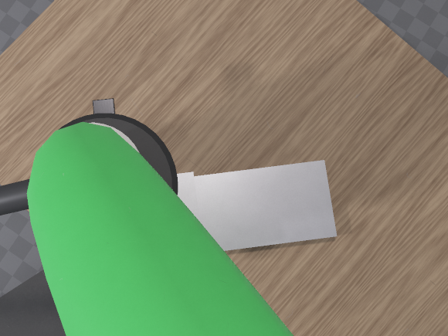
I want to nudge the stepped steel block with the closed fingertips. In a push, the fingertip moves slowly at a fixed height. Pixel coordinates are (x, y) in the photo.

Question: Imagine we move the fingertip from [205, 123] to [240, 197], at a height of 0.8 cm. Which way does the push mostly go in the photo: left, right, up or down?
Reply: down

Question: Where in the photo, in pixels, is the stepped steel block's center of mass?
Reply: [213, 212]

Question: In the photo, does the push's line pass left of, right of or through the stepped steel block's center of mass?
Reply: Right of it

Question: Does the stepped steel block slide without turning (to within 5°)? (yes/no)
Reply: no
